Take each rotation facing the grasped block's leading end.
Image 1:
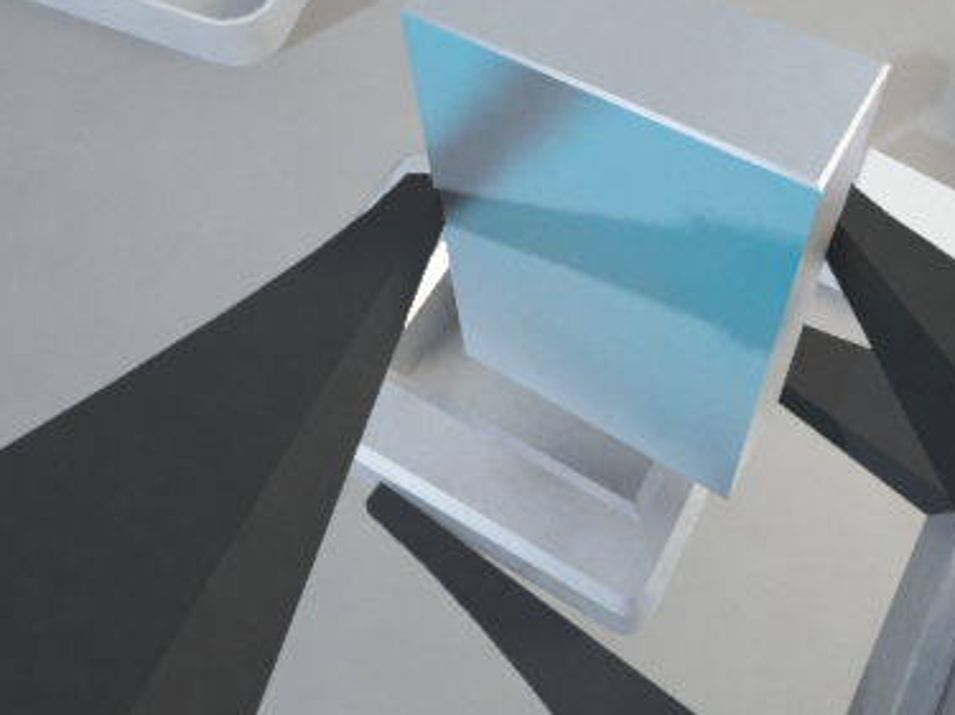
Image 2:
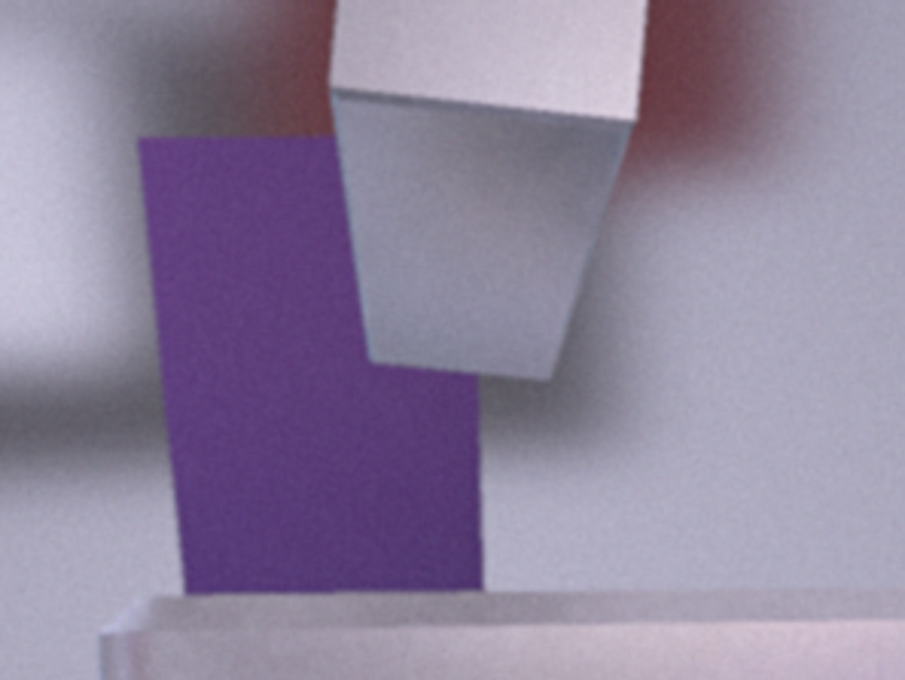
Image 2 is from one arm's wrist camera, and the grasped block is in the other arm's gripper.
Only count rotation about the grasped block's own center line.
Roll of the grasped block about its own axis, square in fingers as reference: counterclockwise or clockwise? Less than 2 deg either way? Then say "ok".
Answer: Counterclockwise
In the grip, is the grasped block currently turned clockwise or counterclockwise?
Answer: Counterclockwise
